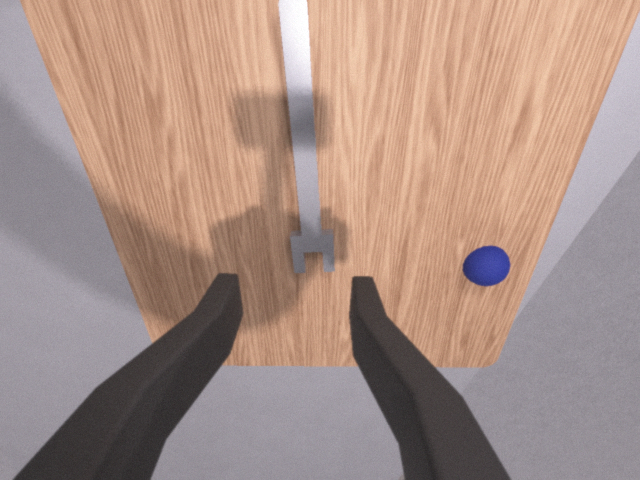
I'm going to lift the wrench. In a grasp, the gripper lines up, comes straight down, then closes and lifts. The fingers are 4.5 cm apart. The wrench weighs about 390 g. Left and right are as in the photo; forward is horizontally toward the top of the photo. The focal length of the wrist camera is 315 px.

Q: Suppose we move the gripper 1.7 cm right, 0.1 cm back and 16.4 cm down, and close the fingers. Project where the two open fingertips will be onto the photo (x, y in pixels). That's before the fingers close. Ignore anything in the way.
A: (304, 172) and (356, 173)

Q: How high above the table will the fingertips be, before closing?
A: 0.2 cm

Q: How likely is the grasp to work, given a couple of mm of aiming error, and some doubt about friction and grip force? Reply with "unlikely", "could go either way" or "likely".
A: unlikely

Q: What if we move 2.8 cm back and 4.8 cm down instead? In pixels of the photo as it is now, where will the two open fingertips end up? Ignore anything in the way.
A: (265, 279) and (342, 281)

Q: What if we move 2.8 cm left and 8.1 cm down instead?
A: (227, 212) and (297, 213)

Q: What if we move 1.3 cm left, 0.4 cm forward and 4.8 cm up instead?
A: (150, 395) and (314, 399)

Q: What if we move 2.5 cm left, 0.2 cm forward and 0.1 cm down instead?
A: (181, 290) and (290, 292)

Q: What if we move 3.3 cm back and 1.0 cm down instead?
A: (253, 334) and (345, 336)

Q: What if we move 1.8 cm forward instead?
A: (235, 258) and (352, 261)

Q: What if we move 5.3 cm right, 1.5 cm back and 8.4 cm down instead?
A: (353, 231) and (421, 232)

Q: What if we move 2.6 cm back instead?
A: (248, 340) and (347, 342)
